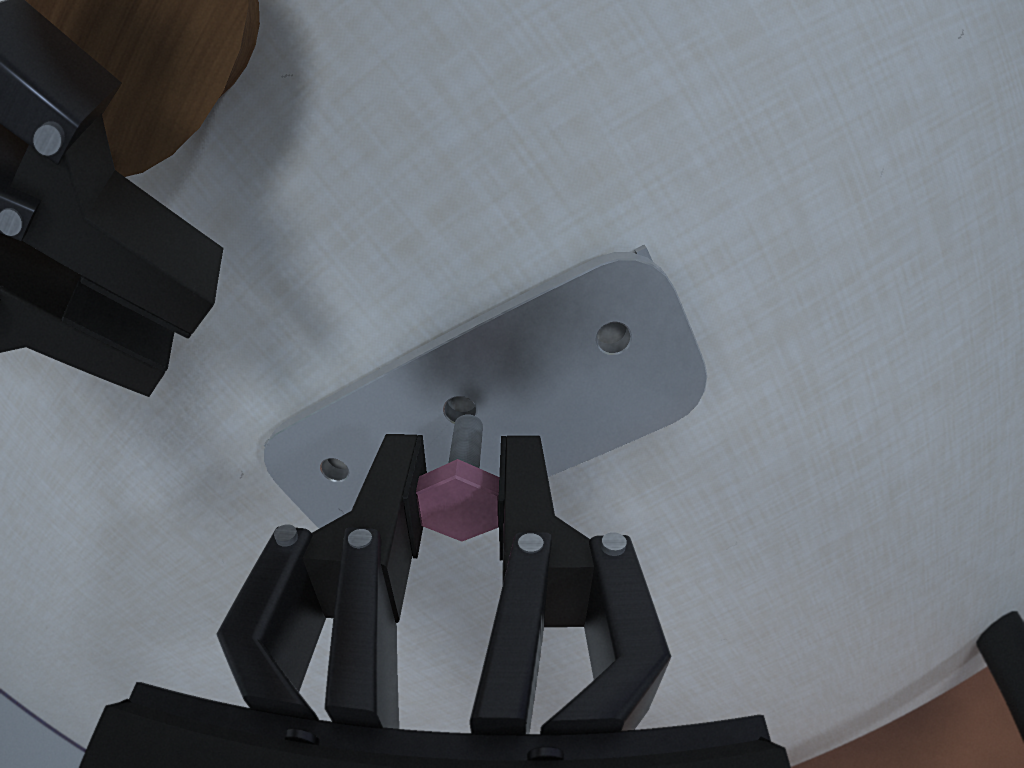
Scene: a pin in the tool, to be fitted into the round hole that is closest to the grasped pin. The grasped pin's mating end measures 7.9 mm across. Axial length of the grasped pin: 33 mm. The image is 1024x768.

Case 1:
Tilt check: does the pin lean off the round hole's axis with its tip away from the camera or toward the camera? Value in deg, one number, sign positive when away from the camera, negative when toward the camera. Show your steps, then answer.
If it were straight, the pin would be seen about 35° from end-on
It's seen about 37° from end-on
Its rear end leans 37 - 35 = 2° away from the camera, so its tip points toward the camera
=> -2
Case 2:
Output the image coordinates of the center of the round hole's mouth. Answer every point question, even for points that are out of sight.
(460, 410)
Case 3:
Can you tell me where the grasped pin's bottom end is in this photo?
(468, 426)
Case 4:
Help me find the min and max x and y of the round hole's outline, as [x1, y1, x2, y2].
[444, 397, 475, 423]
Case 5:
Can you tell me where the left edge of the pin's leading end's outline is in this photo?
(454, 424)
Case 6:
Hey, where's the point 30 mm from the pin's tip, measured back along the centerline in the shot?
(459, 503)
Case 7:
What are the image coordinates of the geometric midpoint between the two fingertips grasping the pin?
(463, 466)
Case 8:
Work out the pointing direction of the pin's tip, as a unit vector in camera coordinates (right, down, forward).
[0.01, -0.55, 0.84]
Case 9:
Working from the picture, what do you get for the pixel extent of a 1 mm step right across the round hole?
3.5
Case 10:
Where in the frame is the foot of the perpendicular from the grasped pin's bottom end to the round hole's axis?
(457, 425)
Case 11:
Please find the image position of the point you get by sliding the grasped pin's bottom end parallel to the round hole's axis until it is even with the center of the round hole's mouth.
(470, 411)
